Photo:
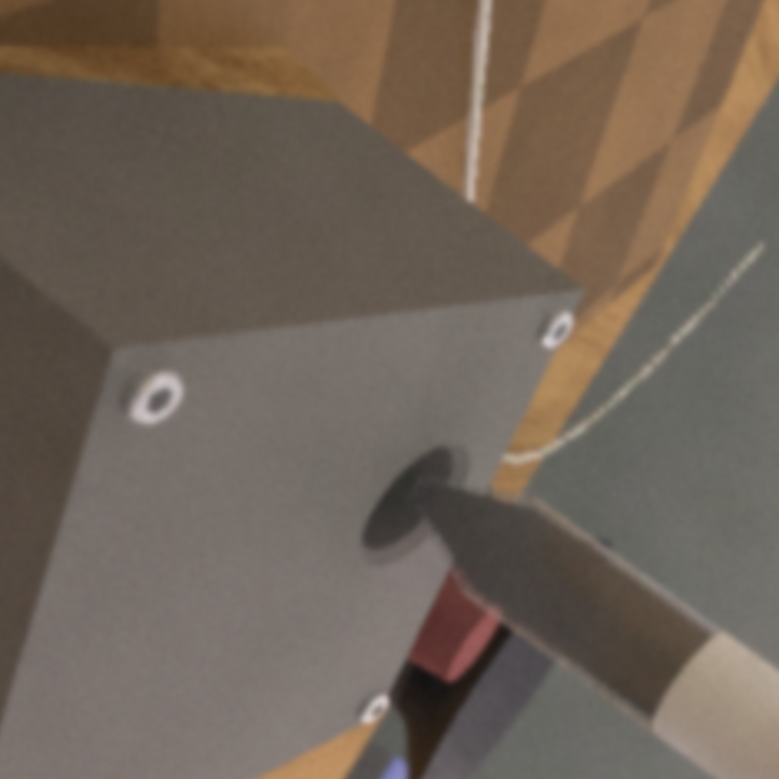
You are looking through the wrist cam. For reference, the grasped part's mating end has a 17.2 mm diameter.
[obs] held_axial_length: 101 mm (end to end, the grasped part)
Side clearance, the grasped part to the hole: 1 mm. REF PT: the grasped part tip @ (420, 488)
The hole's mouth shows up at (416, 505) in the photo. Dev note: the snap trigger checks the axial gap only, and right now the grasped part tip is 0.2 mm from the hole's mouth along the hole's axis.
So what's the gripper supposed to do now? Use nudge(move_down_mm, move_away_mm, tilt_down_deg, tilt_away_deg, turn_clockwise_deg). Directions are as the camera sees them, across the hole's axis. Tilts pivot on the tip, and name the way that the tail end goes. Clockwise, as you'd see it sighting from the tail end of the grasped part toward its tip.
nudge(2.3, 3.3, 2, 3, 0)

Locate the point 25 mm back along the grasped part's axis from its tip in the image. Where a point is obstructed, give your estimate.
(553, 584)

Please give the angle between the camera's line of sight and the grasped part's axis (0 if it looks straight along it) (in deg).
63

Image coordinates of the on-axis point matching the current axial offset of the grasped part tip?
(417, 506)

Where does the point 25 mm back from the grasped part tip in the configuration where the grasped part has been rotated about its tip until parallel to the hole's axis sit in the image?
(551, 592)

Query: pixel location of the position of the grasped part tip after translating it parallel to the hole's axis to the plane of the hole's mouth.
(419, 487)
